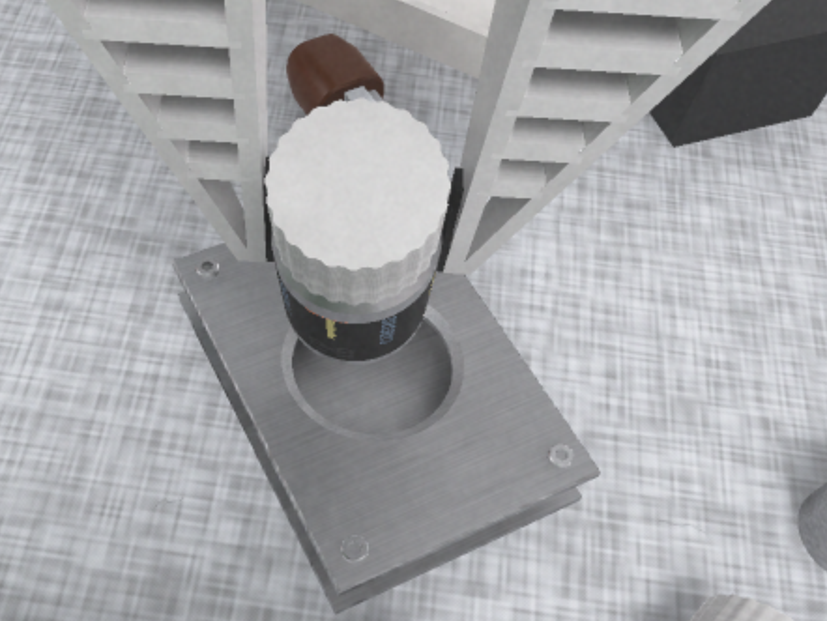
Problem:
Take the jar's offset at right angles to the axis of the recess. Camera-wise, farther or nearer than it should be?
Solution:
Nearer

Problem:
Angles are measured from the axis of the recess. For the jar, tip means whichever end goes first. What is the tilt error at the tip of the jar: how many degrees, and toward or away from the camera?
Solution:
17° away from the camera

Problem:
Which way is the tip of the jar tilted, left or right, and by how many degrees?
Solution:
Right, 2 degrees

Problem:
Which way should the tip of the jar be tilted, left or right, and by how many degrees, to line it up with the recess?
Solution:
Left, 2 degrees

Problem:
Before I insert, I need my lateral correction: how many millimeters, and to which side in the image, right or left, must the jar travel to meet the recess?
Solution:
4.7 mm, right

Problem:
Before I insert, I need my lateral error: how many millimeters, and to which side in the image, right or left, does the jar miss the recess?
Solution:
4.7 mm, left

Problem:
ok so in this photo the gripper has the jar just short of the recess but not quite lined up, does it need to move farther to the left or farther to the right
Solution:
farther to the right
